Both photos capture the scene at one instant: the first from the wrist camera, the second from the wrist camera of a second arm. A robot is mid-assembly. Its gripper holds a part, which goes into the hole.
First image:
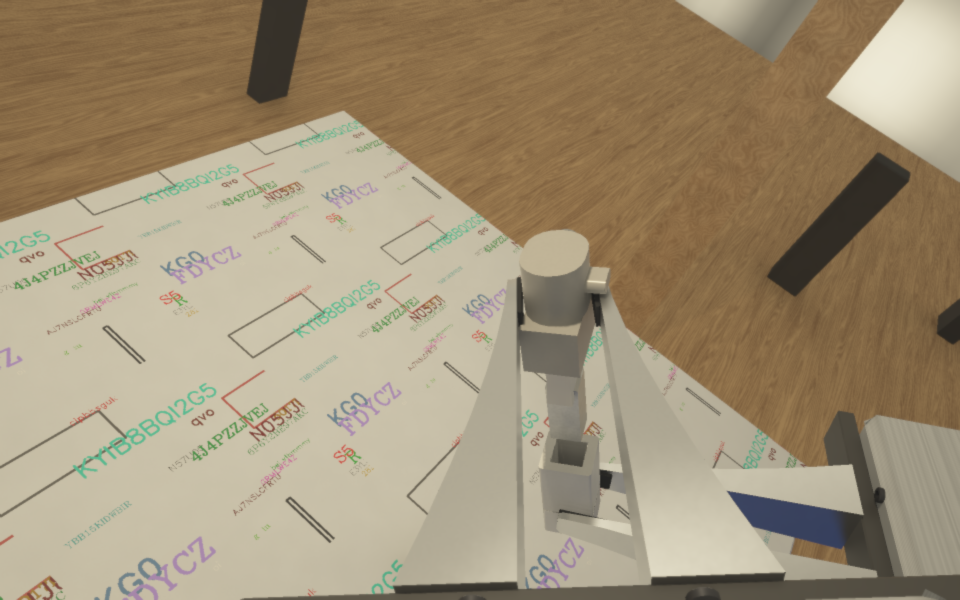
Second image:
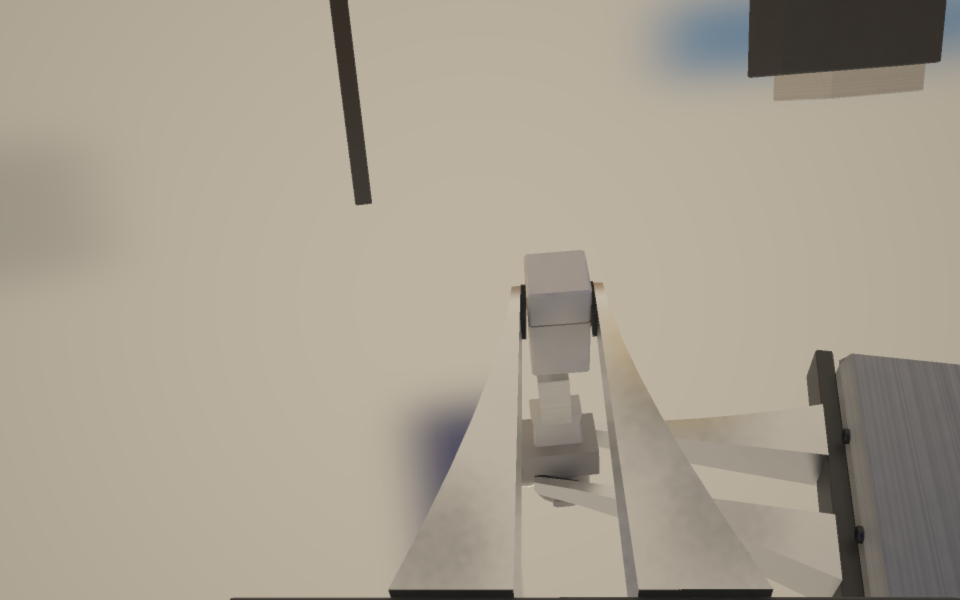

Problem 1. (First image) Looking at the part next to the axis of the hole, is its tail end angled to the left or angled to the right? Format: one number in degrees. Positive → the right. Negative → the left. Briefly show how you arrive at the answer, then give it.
Tip at (569, 429)
50 mm back along its center line: (558, 301)
If it were straight, that would be at (561, 298)
The difference has a component of 3.4 px to the left
At about 3.79 px/mm, that's 3.4 / 3.79 = 0.9 mm
Its tail end leans asin(0.9 / 50) = 1° that way, so its tip points to the right
Answer: -1

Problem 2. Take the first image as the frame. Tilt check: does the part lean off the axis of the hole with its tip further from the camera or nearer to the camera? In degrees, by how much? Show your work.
If it were straight, the part would be seen about 43° from end-on
It's seen about 42° from end-on
Its tail end leans 43 - 42 = 1° nearer to the camera, so its tip points further from the camera
Answer: further, 1 degree

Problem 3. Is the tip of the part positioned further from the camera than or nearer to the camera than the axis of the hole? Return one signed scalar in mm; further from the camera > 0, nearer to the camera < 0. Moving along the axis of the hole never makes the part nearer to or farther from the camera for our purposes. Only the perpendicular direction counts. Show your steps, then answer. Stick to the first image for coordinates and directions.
The first image: tip at (569, 429), hole at (569, 452)
The second image: tip at (551, 369), hole at (558, 351)
Let g be the gap along the axis, d the offset away from the first image's camera, and s the offset to the right in the first image
s ≈ 0.4 mm
In the first image it looks 6.9 mm out along the axis: 0.66 g + 0.75 d = 6.9
In the second image it looks -2.0 mm across the axis (right is positive): -0.99 d - 0.16 s = -2.0
Solving: g = 8.2 mm, d = 2.0 mm
Answer: 2.0

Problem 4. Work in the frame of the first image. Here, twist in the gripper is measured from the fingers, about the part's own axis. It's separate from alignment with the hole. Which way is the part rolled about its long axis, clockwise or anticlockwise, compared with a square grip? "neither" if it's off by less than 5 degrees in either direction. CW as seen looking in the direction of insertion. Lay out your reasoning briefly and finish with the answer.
Across its tip, its midline runs from (554, 427) to (583, 431)
Square in the fingers, that would run from (554, 430) to (583, 428)
So it's rolled about 16° clockwise
Answer: clockwise

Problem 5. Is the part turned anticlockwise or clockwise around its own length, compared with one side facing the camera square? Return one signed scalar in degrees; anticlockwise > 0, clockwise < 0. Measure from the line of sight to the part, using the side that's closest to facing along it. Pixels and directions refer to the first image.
-16
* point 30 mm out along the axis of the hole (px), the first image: (565, 381)
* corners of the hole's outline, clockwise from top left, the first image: (556, 438), (587, 442), (582, 466), (550, 461)
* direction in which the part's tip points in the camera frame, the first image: [0.13, 0.79, 0.60]
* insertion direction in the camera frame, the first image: [0.12, 0.81, 0.58]
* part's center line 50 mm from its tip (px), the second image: (559, 457)
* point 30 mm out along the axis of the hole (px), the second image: (559, 412)
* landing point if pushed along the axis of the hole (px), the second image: (551, 351)
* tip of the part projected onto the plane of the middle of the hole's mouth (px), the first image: (570, 447)

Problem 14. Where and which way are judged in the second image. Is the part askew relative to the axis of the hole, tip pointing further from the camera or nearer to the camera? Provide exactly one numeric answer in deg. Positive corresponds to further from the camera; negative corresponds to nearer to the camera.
-1
